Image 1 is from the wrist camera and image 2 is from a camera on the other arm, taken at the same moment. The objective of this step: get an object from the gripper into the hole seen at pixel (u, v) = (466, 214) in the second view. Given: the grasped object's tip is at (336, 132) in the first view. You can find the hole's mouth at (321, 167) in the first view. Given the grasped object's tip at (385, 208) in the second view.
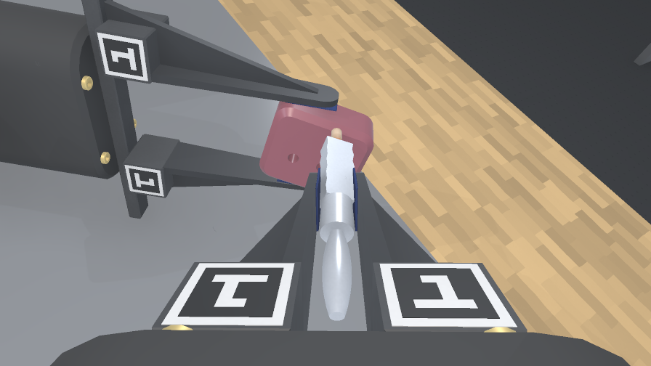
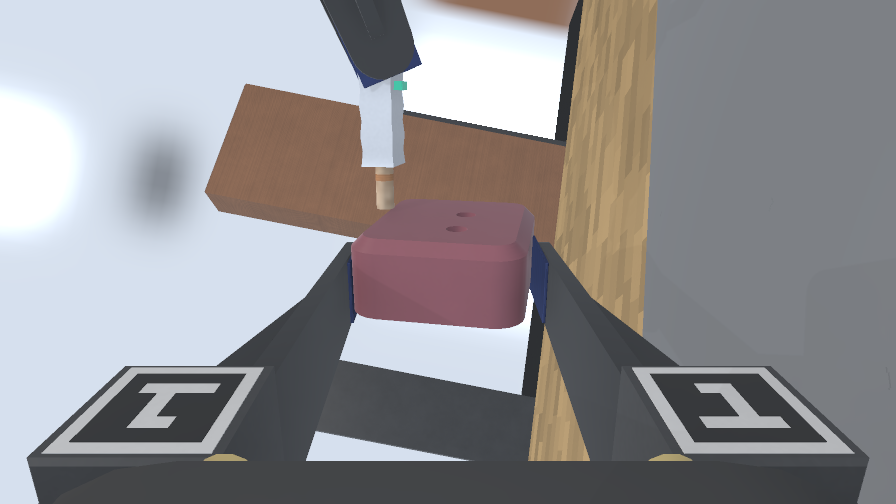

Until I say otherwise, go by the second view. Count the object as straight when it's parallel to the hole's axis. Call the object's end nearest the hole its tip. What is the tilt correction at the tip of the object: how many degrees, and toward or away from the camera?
3° away from the camera
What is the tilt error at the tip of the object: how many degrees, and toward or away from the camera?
3° toward the camera
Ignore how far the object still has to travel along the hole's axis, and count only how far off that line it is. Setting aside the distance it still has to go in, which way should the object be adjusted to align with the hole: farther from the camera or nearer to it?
Nearer
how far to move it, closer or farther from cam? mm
closer, 3.7 mm
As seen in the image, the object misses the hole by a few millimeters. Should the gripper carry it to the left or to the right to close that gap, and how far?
To the right, 18.2 mm
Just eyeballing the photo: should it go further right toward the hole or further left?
It should go further right.
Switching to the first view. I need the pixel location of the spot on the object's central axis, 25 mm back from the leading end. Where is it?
(336, 174)
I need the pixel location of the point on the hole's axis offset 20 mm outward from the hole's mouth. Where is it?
(317, 201)
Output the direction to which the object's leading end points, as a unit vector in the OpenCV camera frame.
[0.02, -0.65, 0.76]
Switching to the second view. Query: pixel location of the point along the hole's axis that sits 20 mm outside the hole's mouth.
(466, 124)
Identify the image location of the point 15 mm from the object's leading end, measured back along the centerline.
(383, 141)
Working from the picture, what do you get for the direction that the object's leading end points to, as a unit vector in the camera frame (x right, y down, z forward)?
[0.01, 0.97, 0.26]
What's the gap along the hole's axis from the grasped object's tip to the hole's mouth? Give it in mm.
0.8 mm
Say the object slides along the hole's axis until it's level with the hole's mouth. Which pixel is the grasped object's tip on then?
(385, 211)
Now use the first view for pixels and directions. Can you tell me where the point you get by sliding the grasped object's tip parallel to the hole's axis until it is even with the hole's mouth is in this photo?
(336, 131)
